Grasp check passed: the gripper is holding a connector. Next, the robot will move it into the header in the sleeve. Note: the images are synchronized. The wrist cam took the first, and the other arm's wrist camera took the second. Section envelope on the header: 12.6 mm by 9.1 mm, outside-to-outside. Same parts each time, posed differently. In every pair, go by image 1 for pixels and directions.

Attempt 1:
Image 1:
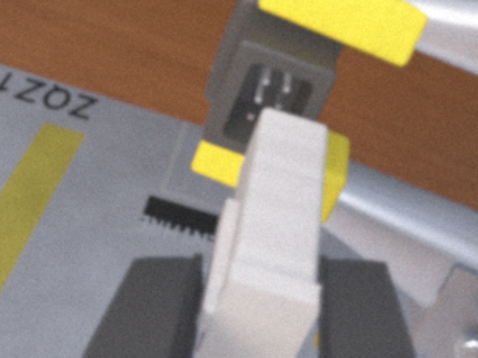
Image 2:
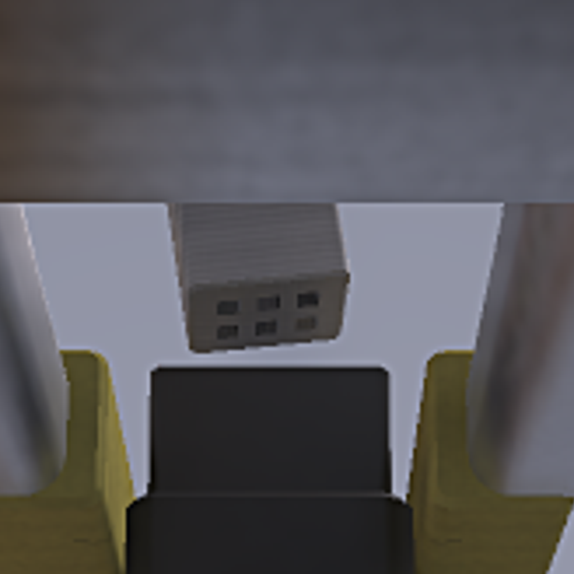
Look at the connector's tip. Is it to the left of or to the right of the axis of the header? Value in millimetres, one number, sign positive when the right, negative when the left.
2.7
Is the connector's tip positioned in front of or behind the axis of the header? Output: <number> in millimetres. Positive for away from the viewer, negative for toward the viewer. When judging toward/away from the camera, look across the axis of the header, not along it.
0.9
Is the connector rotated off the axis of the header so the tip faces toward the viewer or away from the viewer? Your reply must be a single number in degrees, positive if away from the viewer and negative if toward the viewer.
-8.4
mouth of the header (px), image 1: (267, 109)
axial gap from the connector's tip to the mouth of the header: 6.3 mm

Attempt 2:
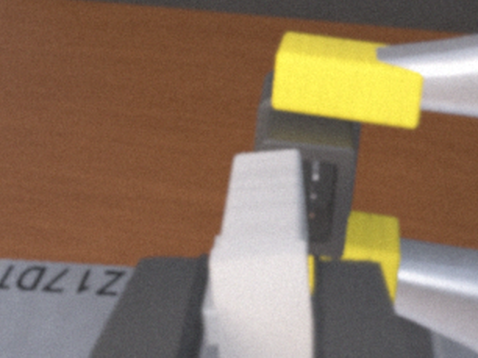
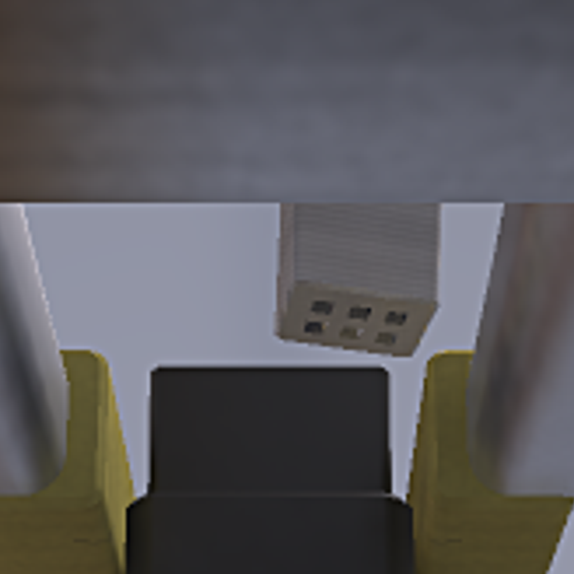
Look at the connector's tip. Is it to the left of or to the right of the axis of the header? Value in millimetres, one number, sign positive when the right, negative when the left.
-4.4
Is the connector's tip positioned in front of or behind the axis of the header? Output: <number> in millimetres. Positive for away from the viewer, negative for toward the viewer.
-6.8
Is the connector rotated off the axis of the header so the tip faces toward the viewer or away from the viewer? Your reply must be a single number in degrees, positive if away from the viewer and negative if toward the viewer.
2.4
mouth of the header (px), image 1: (303, 201)
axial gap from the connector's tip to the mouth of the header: 10.6 mm

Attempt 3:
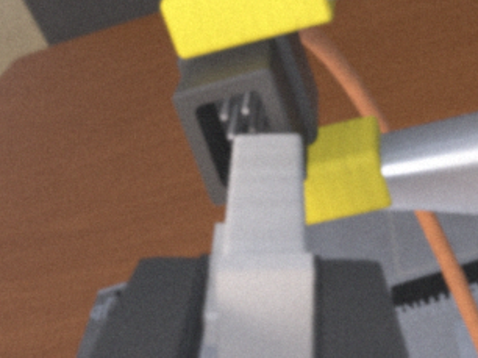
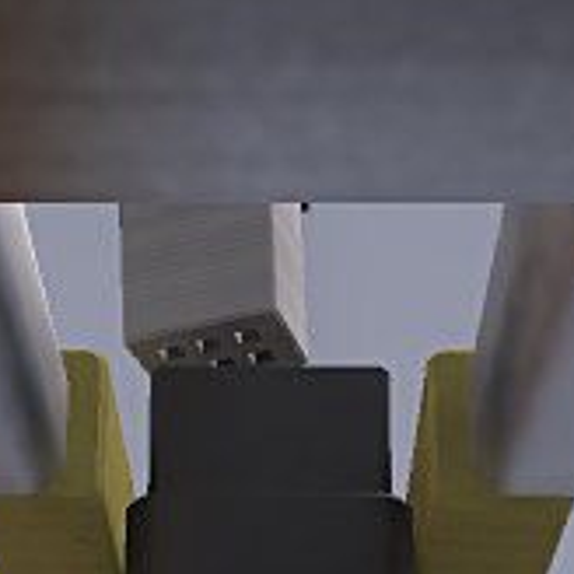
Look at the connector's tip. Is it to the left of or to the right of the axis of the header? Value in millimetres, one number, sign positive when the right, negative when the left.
4.2
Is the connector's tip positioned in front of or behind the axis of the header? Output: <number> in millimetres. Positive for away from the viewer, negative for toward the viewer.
2.4
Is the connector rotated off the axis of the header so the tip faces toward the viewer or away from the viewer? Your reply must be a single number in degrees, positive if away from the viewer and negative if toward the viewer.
-1.1
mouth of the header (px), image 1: (240, 140)
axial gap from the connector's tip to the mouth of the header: 3.1 mm

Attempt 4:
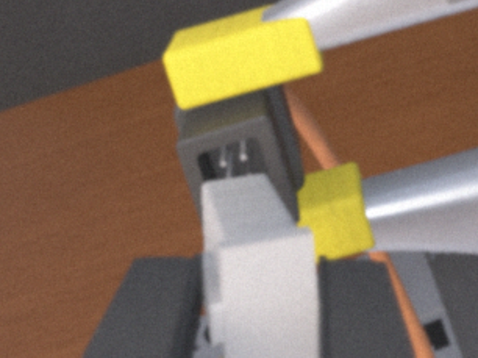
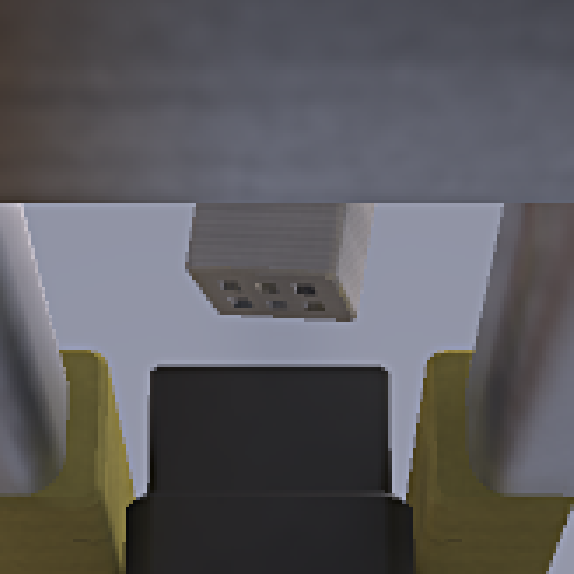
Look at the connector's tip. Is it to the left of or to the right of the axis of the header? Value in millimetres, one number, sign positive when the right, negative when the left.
0.0
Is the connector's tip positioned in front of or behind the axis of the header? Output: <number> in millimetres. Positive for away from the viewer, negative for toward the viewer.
-0.1
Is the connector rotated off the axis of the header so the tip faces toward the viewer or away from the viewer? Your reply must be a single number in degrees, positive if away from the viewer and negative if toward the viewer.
12.9
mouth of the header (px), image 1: (239, 185)
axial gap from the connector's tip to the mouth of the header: 9.8 mm

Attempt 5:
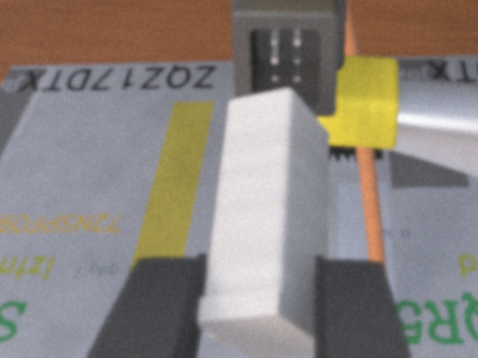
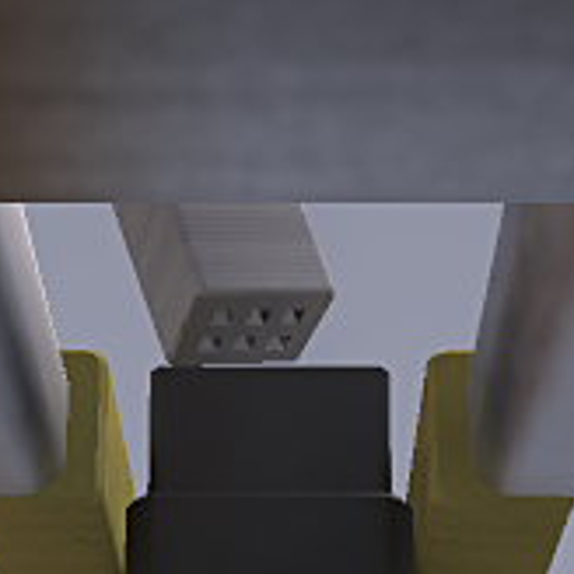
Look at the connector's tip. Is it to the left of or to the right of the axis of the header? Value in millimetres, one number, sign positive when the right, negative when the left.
-0.1
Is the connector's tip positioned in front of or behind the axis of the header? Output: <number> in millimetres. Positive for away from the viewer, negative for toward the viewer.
1.5
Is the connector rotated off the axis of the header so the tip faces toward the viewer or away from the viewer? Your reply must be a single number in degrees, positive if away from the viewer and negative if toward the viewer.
-18.3
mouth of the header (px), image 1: (285, 68)
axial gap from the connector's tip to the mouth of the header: 7.1 mm

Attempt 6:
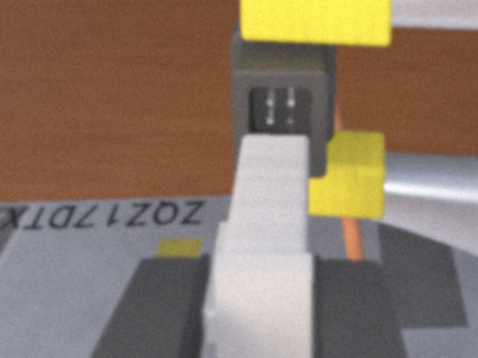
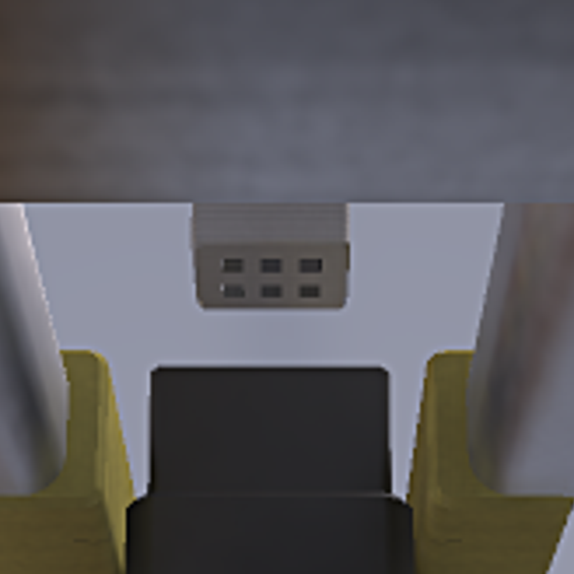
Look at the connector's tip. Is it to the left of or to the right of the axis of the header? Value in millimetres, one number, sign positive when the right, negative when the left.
0.0
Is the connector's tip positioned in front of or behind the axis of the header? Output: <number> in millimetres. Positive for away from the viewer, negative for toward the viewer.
0.0
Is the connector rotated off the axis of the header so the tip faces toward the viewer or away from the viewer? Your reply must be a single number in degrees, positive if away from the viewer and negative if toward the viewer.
0.0
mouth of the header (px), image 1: (280, 127)
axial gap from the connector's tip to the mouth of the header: 11.4 mm
